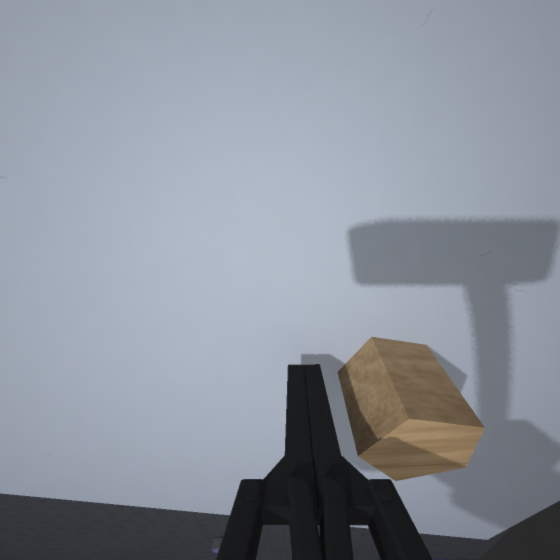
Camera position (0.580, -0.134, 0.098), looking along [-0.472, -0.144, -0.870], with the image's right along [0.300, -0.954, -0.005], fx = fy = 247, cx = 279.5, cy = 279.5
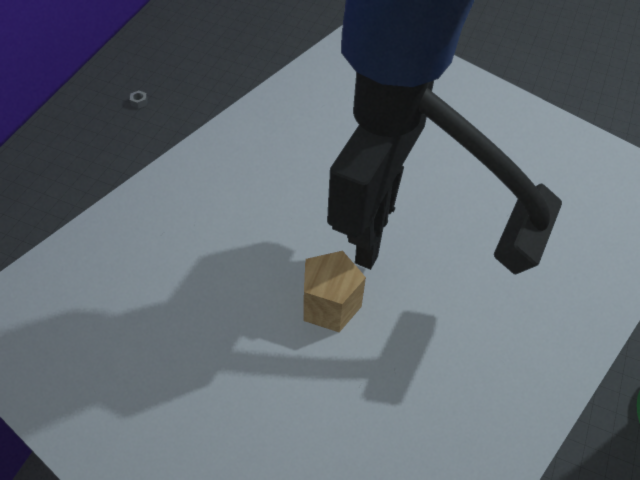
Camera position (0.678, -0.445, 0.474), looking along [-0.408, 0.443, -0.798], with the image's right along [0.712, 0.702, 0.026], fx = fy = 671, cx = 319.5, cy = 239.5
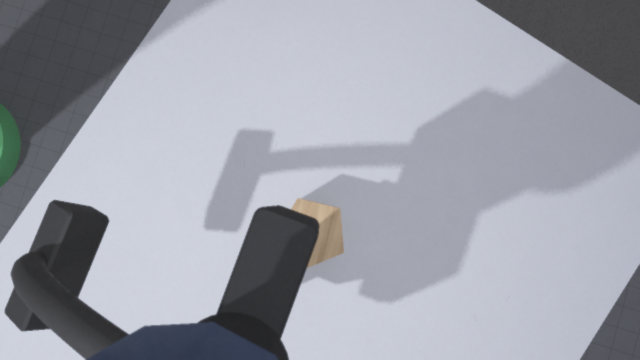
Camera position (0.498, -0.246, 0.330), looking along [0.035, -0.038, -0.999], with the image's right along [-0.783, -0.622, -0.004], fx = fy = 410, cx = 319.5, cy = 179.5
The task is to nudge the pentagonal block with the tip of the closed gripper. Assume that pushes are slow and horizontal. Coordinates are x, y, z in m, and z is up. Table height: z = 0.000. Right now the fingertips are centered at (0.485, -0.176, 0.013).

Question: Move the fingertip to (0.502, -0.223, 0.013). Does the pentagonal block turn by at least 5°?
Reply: Yes.
